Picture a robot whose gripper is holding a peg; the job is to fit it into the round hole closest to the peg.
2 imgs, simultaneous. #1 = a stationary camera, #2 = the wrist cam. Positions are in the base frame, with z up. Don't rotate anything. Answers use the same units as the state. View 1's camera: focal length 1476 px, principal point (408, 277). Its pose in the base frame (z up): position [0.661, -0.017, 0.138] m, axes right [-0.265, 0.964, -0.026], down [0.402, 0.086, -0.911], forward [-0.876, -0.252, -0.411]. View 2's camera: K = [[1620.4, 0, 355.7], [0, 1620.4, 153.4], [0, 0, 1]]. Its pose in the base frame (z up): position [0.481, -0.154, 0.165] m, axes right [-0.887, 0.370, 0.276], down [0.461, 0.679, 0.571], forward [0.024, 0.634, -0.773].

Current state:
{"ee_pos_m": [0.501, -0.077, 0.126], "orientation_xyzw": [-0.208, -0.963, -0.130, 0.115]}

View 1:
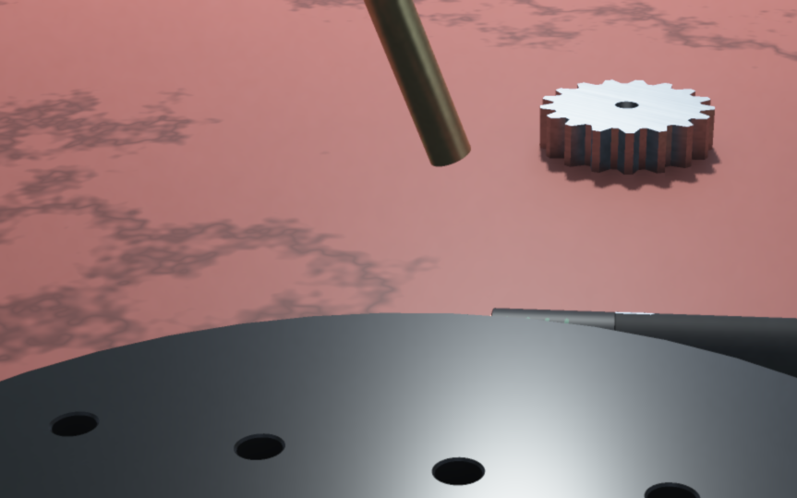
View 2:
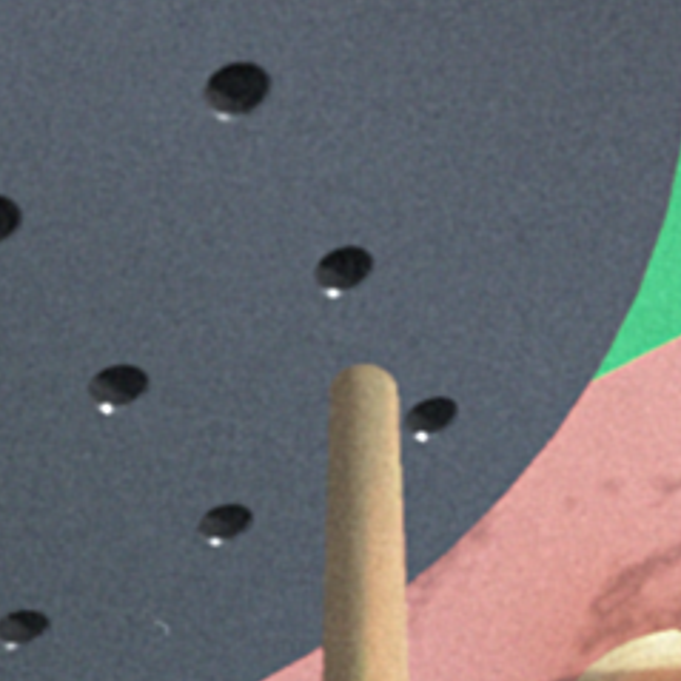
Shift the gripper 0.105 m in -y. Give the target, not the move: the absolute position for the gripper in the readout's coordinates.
[0.501, -0.182, 0.126]
